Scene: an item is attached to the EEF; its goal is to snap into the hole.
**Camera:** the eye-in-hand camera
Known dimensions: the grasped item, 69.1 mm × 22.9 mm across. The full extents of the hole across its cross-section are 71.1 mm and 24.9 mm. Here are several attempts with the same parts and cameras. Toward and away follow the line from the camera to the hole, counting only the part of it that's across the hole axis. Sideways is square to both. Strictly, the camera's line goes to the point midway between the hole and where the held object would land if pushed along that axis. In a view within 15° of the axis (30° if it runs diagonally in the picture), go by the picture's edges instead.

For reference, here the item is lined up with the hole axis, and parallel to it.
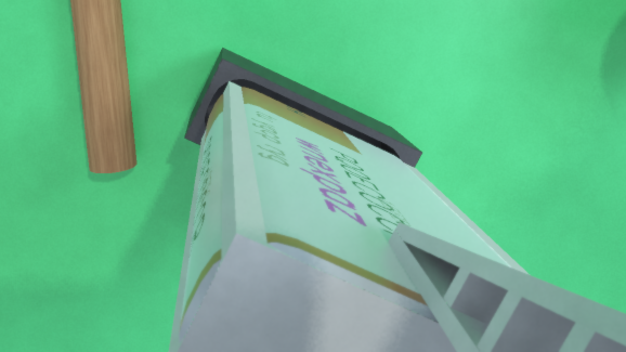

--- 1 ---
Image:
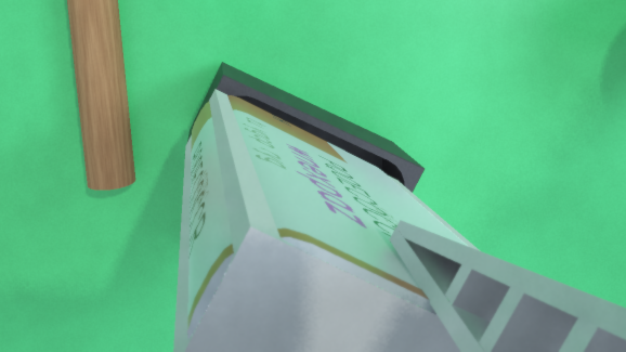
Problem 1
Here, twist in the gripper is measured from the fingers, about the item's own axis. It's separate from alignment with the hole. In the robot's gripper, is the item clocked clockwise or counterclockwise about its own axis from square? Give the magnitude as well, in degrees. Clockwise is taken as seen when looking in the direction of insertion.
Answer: Clockwise, 2 deg
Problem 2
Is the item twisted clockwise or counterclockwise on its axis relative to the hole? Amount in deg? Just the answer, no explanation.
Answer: Clockwise, 2 deg
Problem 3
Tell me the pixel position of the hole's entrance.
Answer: (306, 162)
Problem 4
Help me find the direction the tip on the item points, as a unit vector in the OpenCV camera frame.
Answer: [-0.07, -0.12, 0.99]
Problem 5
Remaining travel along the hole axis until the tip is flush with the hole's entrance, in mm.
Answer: 7.3 mm

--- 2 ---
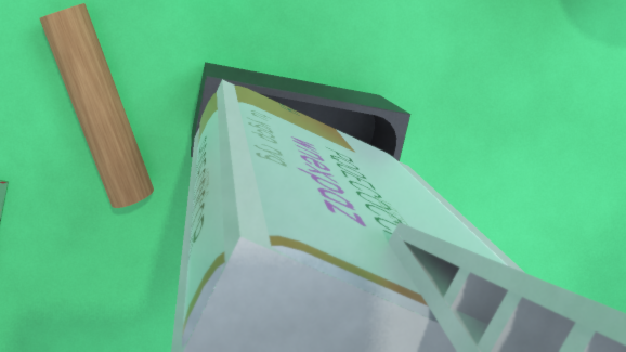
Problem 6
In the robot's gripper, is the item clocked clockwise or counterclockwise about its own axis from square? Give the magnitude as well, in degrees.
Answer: 0 deg
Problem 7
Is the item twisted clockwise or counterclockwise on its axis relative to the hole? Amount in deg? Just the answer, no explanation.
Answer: Clockwise, 14 deg
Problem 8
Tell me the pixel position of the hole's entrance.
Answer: (301, 135)
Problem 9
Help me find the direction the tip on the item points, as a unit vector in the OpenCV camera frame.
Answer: [-0.04, -0.15, 0.99]
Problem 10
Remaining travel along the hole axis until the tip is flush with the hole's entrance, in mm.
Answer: 23.6 mm
